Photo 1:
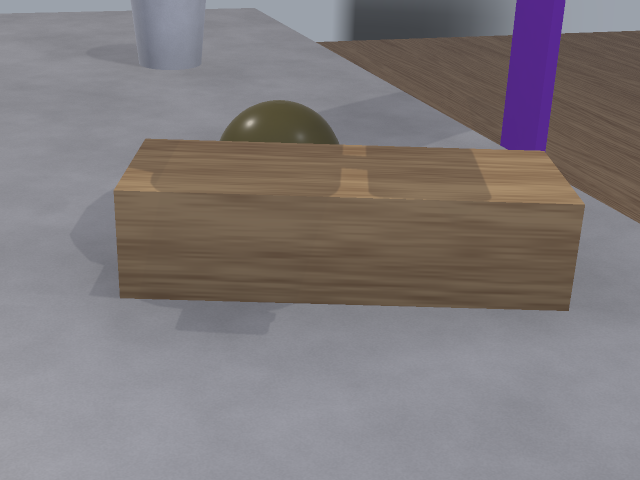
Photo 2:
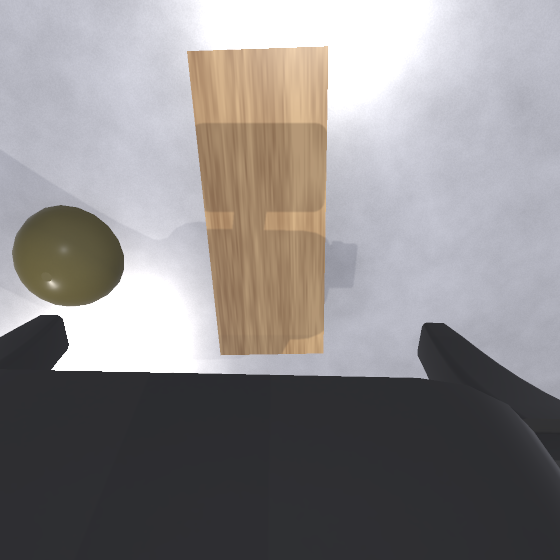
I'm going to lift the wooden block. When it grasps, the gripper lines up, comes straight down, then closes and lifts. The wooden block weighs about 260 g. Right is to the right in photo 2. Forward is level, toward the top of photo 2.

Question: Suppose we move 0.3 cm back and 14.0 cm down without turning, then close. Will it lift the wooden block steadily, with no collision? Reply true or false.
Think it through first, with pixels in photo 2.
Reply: Open fingertips: [185, 201] and [348, 204]
Their height above the table: 2.5 cm
Way in: clear.
The fingers overlap it by 1.7 cm from their tips.
Width at the pads: 6.3 cm
Once gripped, the pads press on it head-on.
Weight: about 260 g
Center of mass: [267, 214], 0.8 cm horizontally from the middle of where it's gripped
The pads can hold that.
Answer: true

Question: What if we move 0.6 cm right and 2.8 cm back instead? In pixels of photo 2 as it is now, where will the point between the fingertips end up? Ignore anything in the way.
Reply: [266, 417]

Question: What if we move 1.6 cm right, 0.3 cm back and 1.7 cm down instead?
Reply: [302, 311]

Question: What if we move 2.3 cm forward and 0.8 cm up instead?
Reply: [234, 264]

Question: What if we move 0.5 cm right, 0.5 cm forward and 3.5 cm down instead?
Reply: [268, 262]

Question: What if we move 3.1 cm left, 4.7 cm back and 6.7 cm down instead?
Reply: [192, 340]

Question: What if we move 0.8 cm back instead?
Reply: [243, 361]

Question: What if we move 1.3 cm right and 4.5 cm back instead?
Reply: [291, 461]

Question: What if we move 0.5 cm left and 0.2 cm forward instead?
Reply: [221, 327]
